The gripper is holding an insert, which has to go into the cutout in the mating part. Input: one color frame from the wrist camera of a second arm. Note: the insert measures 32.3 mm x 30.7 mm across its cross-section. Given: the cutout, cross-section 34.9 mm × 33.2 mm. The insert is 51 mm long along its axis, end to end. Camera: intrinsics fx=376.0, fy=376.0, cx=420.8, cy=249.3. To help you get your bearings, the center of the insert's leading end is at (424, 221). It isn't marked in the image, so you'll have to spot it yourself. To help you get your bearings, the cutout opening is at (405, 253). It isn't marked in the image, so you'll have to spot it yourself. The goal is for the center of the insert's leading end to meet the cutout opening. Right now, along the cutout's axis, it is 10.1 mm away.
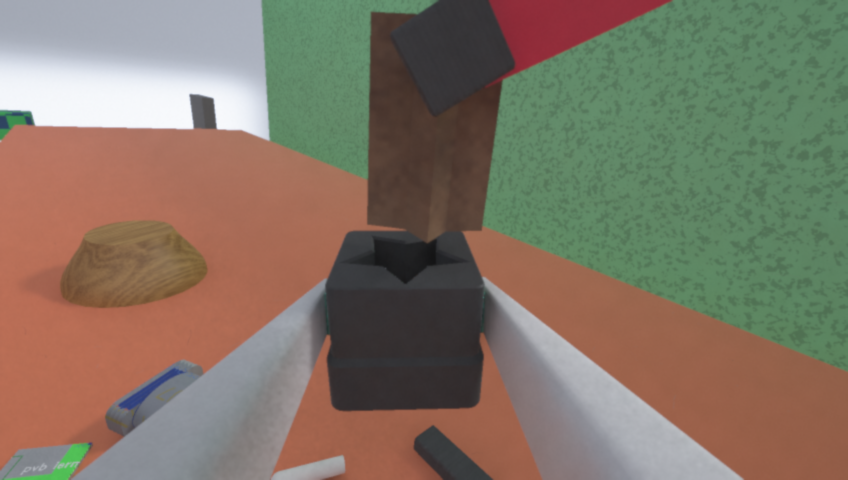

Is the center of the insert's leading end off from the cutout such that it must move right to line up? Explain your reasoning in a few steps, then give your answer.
Tip at (424, 221), cutout at (405, 253)
Gap along the axis ≈ 10.1 mm
Pushed straight in, it lands at (423, 253)
Its miss has a component of 18.1 px right
Scale that way ≈ 3.3 px/mm
Offset = 18.1 / 3.3 = 5.5 mm
=> no

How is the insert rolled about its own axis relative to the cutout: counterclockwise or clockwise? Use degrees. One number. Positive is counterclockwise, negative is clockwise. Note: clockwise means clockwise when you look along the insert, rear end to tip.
0

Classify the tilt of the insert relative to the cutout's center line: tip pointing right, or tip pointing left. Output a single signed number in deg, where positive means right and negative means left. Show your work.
Tip at (424, 221)
20 mm back along its center line: (429, 152)
If it were straight, that would be at (425, 152)
The difference has a component of 4.4 px right
At about 3.67 px/mm, that's 4.4 / 3.67 = 1.2 mm
Its rear end leans asin(1.2 / 20) = 3° that way, so its tip points left
=> -3
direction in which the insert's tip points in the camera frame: [-0.07, 0.92, 0.38]
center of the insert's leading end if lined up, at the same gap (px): (405, 222)
